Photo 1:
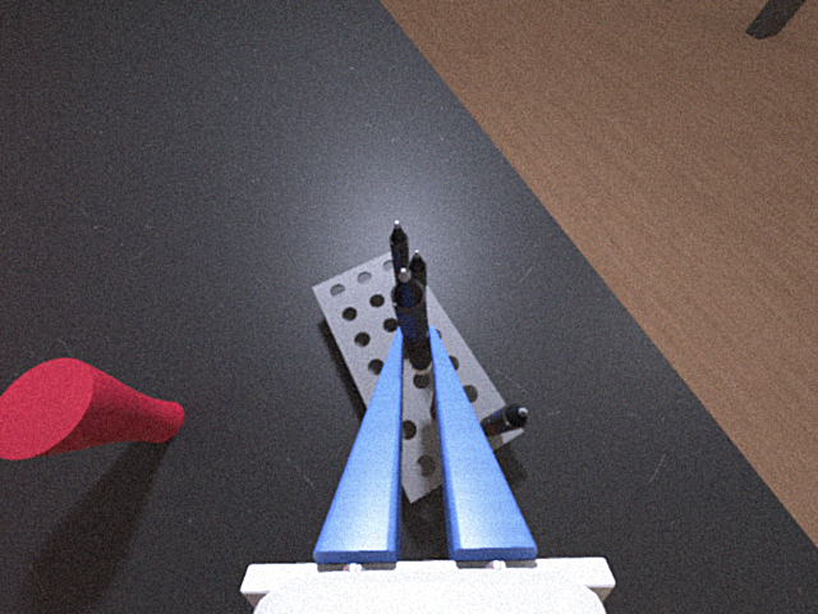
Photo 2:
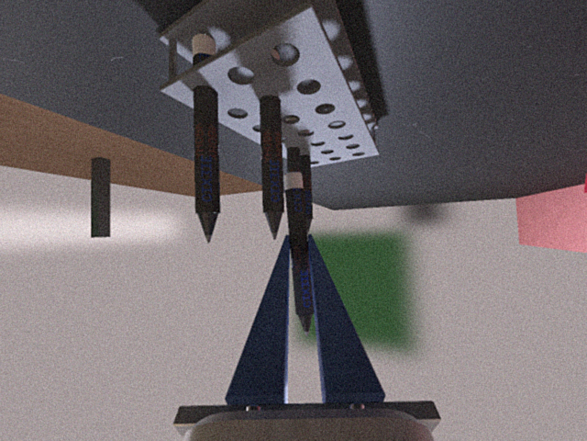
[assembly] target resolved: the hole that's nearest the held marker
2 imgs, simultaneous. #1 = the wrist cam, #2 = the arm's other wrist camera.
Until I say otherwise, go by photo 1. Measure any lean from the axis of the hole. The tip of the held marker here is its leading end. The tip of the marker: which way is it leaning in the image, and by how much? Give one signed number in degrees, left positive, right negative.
-3°
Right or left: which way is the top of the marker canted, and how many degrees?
Left, 3 degrees
